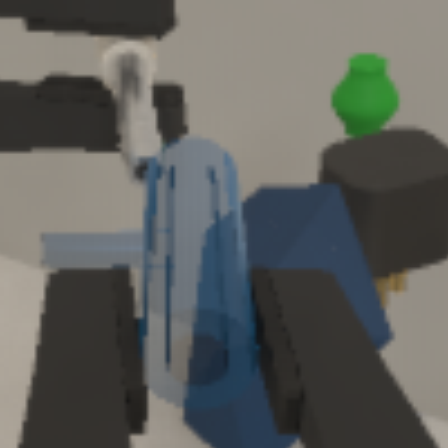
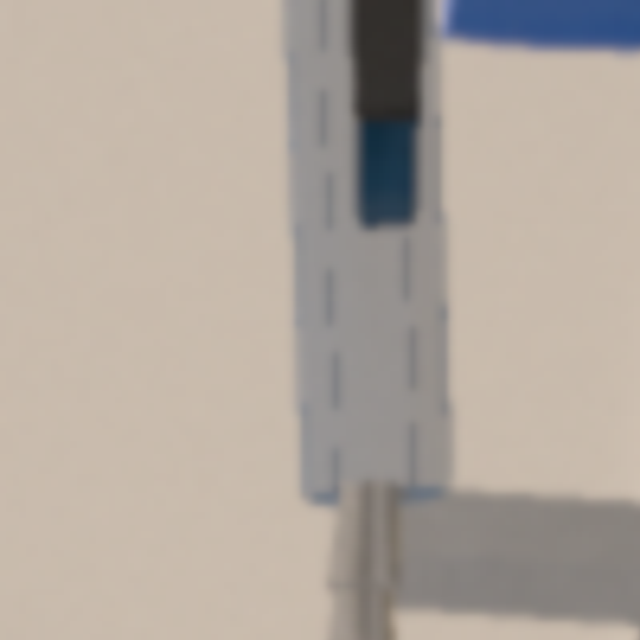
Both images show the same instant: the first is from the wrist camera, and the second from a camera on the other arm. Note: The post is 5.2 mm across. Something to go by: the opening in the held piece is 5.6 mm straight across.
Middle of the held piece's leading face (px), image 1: [191, 178]
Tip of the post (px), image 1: [145, 172]
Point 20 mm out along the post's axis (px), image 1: [161, 263]
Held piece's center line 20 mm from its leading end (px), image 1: [194, 256]
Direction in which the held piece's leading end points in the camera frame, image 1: [0.11, -0.44, 0.89]
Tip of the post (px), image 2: [369, 489]
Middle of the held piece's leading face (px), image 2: [377, 496]
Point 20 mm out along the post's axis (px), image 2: [384, 202]
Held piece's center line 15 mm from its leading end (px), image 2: [369, 283]
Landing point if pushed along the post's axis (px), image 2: [376, 507]
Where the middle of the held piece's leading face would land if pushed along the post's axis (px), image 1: [190, 175]
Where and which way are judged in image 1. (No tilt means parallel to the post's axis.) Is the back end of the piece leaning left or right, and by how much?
Left, 4°
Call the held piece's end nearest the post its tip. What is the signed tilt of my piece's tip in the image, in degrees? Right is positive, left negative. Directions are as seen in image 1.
4°
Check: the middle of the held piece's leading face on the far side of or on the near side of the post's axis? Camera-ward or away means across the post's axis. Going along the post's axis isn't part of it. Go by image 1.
Far side
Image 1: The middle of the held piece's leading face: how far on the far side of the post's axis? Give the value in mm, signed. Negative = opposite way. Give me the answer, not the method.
1.6
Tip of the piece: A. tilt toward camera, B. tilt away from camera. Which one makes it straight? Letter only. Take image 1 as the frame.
A
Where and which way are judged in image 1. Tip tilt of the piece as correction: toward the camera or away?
As correction, the tip should be tilted 6° toward the camera.
